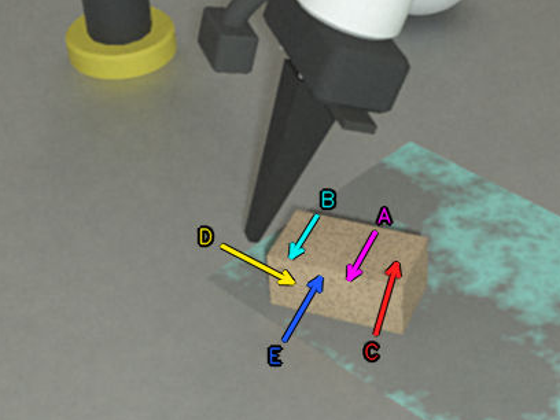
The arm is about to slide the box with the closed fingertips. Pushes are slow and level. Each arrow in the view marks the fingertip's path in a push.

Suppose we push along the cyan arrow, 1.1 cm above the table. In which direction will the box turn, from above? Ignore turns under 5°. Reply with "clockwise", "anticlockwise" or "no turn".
anticlockwise
